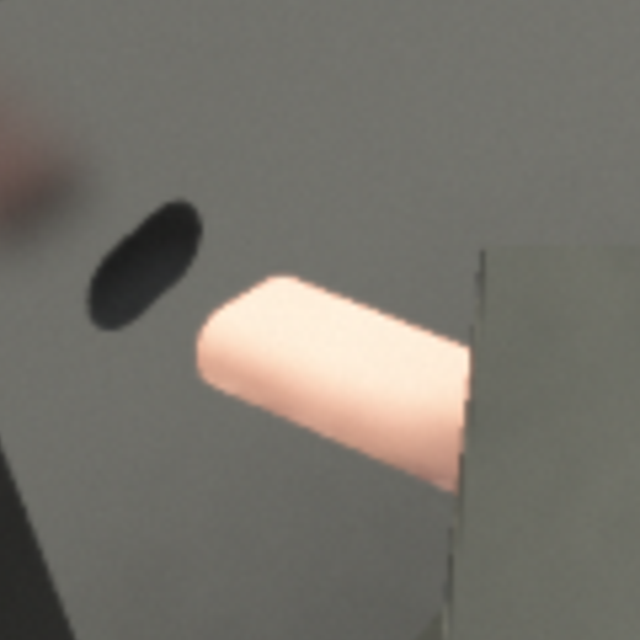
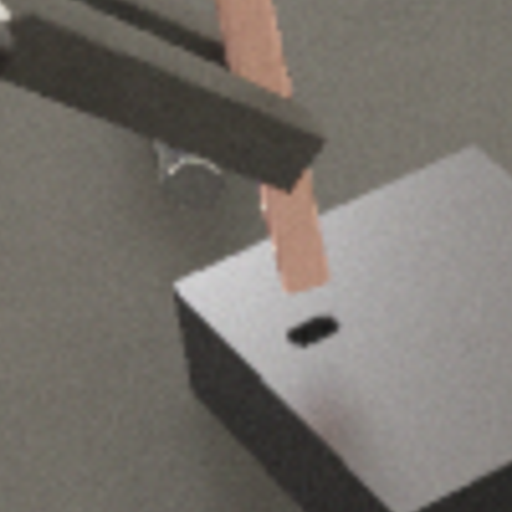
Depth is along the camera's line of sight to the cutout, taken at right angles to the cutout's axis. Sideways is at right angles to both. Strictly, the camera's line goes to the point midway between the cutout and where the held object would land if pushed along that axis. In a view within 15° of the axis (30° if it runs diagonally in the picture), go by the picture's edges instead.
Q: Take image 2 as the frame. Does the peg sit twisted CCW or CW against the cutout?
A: It sits twisted 13.0° CW.

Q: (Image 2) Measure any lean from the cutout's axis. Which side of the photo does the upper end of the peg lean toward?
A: The left.

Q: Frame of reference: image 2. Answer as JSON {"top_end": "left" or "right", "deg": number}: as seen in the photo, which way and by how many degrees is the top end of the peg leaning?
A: {"top_end": "left", "deg": 5.3}

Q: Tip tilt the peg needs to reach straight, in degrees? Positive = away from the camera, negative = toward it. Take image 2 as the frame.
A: +8.8°

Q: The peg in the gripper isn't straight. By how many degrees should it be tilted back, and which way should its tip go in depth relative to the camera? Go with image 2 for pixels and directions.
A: 8.8°, tip away from the camera

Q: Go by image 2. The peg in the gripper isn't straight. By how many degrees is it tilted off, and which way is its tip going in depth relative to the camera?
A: 8.8°, tip toward the camera
